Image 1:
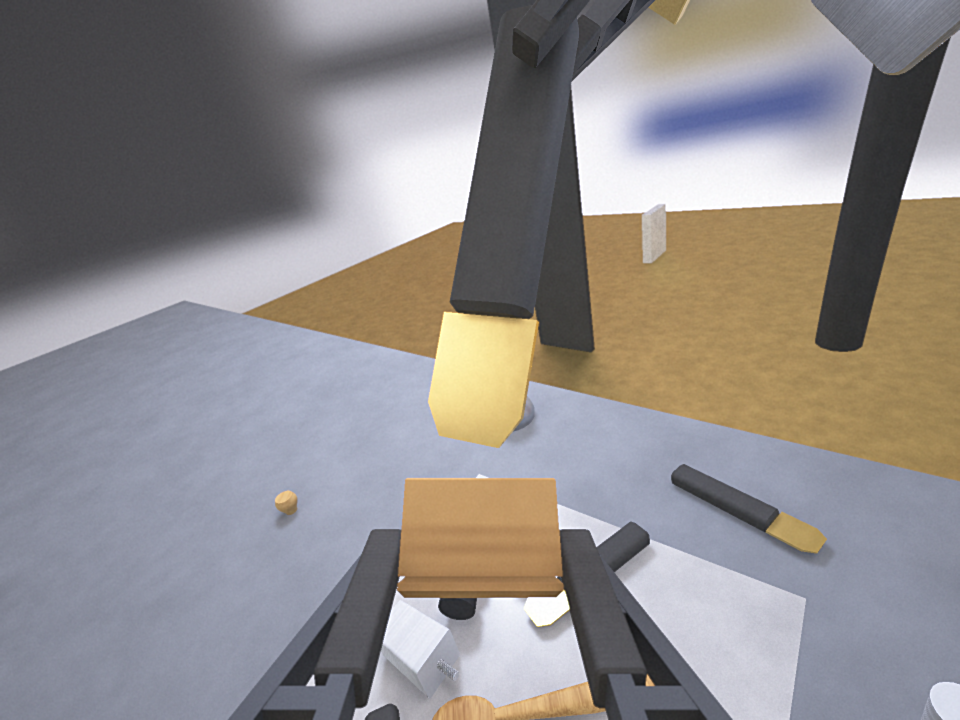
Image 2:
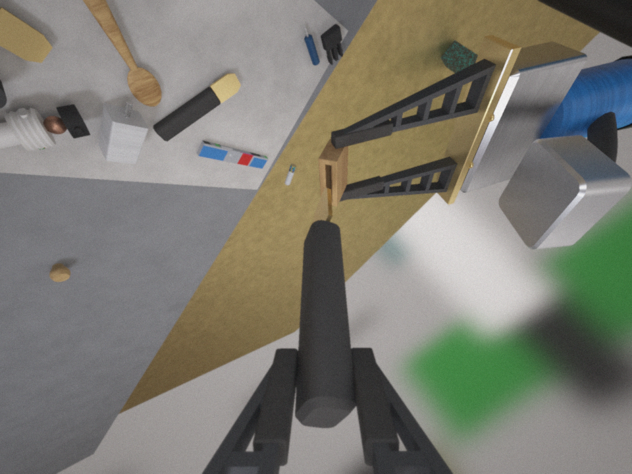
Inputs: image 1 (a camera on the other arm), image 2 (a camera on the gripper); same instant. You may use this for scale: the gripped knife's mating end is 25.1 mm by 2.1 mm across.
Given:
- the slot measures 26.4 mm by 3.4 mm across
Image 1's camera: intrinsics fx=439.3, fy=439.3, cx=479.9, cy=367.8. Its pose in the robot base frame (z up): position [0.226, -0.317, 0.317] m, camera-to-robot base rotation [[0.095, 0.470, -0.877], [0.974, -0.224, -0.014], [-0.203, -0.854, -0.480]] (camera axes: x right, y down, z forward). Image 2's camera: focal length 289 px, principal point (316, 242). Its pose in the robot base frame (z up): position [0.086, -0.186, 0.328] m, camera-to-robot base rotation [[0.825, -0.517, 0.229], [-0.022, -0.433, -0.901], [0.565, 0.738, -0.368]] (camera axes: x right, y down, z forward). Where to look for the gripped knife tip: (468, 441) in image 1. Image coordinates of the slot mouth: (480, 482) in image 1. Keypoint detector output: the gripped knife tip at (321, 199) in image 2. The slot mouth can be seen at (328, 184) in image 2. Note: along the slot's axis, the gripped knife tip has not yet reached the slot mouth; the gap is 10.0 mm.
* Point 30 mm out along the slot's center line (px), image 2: (309, 220)
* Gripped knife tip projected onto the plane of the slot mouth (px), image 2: (326, 188)
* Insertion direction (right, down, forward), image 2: [0.34, -0.75, 0.57]
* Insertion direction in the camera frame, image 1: [0.00, 0.90, -0.43]

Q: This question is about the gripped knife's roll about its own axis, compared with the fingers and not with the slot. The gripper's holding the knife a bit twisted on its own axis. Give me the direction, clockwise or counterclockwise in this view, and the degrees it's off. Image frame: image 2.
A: Clockwise, 20°

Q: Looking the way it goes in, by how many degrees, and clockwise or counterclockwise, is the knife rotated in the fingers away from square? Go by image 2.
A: It's rotated 20° clockwise away from square.
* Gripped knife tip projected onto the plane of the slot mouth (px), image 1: (468, 482)
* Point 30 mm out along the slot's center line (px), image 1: (480, 367)

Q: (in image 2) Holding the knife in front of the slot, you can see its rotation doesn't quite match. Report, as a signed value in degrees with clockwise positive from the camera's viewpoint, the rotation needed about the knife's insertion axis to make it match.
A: -20 degrees

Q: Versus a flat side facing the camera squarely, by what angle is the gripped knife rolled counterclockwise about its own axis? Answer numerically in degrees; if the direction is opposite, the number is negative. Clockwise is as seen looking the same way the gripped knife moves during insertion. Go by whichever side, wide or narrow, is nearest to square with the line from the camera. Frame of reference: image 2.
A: -20
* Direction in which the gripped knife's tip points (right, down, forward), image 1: [-0.17, 0.98, -0.08]
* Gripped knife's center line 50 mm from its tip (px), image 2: (322, 261)

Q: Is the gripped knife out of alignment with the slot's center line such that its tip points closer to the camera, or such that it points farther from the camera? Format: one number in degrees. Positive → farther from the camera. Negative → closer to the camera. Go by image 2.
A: 17

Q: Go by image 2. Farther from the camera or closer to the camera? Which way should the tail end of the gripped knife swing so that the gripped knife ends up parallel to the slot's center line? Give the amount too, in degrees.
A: Farther, 17 deg
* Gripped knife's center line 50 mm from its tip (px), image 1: (501, 247)
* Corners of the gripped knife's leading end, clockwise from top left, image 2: (324, 187), (326, 188), (317, 210), (315, 209)

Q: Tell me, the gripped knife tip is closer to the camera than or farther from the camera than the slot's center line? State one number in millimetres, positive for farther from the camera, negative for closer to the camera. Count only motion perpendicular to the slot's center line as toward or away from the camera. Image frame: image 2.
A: 3

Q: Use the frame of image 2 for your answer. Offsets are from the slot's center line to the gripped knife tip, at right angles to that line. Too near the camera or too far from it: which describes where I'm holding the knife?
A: Too far from it.

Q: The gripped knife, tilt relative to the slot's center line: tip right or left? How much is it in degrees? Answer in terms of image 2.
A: Left, 15 deg
